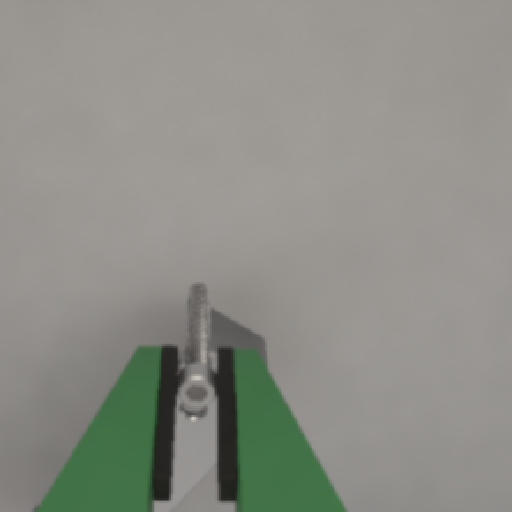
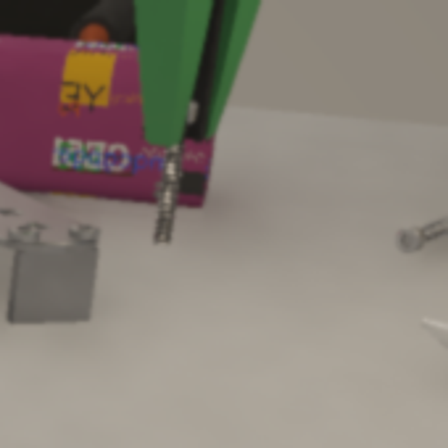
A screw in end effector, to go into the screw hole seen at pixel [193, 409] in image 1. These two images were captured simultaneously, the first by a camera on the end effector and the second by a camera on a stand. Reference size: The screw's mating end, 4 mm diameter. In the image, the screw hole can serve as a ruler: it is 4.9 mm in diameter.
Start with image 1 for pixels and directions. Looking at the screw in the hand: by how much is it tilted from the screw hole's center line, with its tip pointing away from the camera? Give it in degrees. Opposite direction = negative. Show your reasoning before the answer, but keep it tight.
If it were straight, the screw would be seen about 32° from end-on
It's seen about 33° from end-on
Its back end leans 33 - 32 = 1° away from the camera, so its tip points towards the camera
=> -1
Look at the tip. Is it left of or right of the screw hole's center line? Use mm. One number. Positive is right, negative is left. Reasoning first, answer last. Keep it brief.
Tip at (198, 291), screw hole at (193, 409)
Gap along the axis ≈ 1.8 mm
Pushed straight in, it lands at (198, 286)
Its miss has a component of 4.0 px right
Scale that way ≈ 5.18 px/mm
Offset = 4.0 / 5.18 = 0.8 mm
=> 0.8
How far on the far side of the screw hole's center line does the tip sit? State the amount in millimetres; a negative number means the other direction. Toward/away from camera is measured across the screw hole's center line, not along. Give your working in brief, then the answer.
Image 1: tip at (198, 291), screw hole at (193, 409)
Image 2: tip at (161, 243), screw hole at (37, 226)
Let g be the gap along the axis, d the offset away from image 1's camera, and s the offset to the right in image 1
s ≈ 0.8 mm
In image 1 it looks -21.0 mm out along the axis: 0.65 g + 0.76 d = -21.0
In image 2 it looks -1.5 mm out along the axis: 0.98 g + 0.11 d - 0.19 s = -1.5
Solving: g = 1.9 mm, d = -29.3 mm
=> -29.3
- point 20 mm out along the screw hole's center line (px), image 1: (192, 479)
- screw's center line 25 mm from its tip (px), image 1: (197, 380)
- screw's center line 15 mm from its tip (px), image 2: (171, 169)
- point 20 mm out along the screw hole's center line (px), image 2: (48, 130)
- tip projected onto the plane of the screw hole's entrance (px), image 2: (160, 252)
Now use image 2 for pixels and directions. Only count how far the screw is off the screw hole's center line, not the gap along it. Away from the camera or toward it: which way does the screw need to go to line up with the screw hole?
away
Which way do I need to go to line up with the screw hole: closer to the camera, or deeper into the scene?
Deeper into the scene.
